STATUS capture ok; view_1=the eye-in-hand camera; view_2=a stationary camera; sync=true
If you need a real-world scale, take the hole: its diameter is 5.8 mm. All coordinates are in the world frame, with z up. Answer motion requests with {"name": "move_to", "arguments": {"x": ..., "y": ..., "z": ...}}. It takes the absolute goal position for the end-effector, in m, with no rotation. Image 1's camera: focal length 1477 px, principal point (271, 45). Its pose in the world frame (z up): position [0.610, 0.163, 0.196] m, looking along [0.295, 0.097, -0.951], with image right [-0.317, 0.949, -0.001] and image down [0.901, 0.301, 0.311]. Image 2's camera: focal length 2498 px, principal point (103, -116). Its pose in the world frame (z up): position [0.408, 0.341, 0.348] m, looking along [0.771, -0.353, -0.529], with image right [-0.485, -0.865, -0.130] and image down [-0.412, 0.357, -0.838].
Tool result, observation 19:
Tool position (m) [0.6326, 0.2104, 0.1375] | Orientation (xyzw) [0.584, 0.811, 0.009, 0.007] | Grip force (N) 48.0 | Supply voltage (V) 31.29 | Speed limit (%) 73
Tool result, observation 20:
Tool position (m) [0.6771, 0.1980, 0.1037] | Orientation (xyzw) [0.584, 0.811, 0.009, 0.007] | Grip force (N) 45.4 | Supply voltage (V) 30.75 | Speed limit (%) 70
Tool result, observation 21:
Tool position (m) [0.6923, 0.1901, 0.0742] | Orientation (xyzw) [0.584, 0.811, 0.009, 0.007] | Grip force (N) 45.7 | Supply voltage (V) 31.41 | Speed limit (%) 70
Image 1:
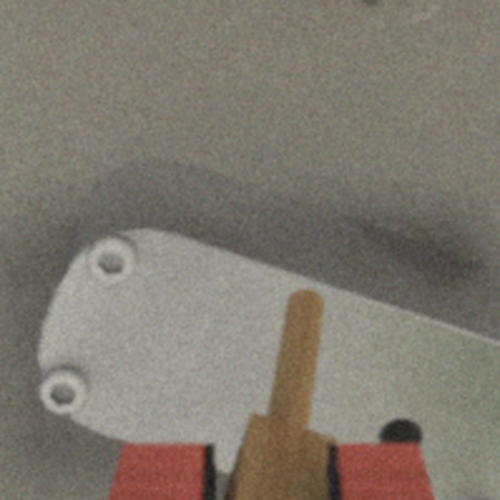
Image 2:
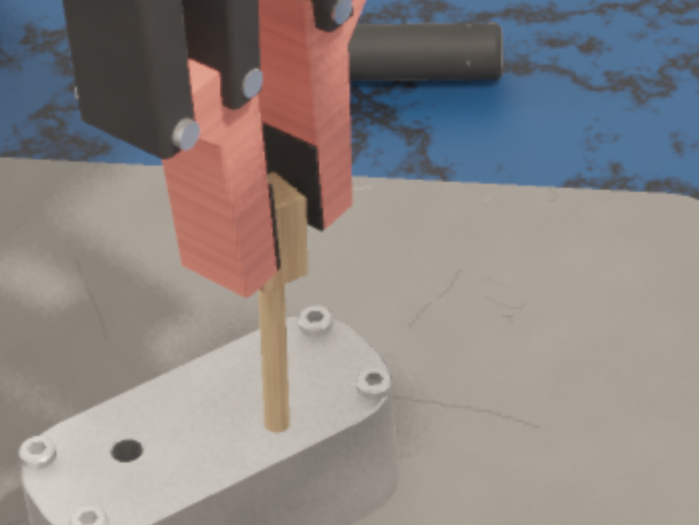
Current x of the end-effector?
0.6923 m
